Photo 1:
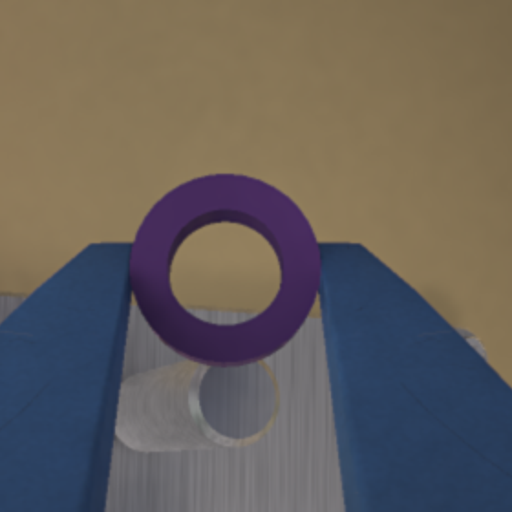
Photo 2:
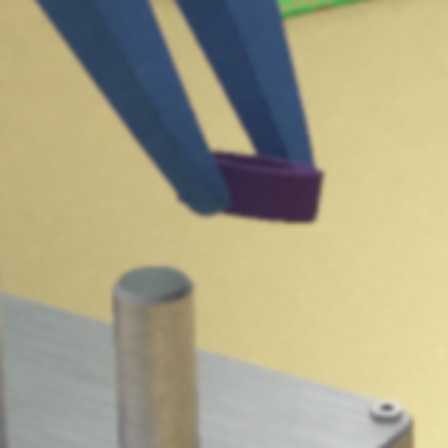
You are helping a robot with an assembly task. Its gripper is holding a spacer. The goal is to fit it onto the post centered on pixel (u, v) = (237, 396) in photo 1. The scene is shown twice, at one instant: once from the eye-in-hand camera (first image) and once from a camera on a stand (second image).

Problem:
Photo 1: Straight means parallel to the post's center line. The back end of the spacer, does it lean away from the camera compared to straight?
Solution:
No

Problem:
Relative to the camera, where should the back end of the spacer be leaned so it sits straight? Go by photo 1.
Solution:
Away from the camera

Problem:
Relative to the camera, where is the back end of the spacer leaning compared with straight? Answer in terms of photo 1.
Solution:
Toward the camera

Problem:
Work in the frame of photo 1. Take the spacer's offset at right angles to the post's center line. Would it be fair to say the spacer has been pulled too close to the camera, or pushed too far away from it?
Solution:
pulled

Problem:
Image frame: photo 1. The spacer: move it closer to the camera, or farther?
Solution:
Farther

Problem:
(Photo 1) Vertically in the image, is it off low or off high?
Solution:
High

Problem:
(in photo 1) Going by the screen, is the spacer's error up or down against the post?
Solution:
The error is up on the screen.
